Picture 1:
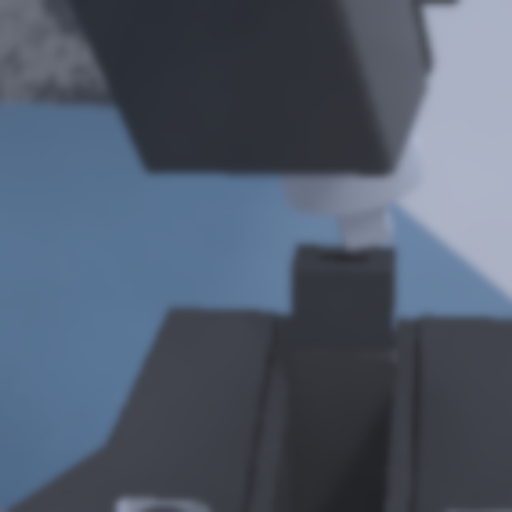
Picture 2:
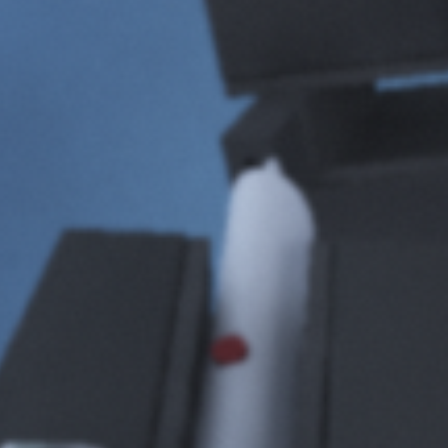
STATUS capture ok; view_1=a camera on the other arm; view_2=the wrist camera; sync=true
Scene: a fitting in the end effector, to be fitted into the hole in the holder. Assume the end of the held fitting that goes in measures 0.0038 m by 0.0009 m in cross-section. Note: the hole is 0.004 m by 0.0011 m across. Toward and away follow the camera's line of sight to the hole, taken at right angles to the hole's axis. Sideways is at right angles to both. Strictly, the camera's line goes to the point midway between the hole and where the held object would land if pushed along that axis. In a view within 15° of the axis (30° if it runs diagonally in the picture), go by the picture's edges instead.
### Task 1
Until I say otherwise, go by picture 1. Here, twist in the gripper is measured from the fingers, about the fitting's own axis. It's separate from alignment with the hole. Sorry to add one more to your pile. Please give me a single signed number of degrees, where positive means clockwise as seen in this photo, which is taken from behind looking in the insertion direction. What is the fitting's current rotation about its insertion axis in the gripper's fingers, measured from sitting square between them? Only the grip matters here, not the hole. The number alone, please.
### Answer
-17
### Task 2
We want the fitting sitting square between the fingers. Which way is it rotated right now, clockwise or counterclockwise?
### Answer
Right now it's rotated counterclockwise, by 17°.
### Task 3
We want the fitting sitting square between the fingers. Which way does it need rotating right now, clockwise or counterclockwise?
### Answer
It needs rotating clockwise, by 17°.
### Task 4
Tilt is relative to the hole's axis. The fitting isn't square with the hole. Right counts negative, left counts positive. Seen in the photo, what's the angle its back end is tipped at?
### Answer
12°
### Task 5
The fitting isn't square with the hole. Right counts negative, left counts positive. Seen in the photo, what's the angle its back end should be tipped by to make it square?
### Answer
-12°
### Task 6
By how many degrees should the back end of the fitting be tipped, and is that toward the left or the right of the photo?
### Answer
12°, toward the right.
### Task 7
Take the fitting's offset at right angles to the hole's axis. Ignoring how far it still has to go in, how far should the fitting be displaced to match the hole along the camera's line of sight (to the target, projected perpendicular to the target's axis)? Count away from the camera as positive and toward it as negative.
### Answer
+4.2 mm
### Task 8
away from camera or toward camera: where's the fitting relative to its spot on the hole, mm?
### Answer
toward camera, 4.2 mm
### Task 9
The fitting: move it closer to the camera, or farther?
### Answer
Farther
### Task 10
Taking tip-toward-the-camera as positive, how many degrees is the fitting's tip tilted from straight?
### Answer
-18 degrees
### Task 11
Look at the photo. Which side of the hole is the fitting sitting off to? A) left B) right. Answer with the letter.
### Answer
B
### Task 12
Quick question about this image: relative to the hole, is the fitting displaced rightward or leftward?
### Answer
It's displaced rightward.
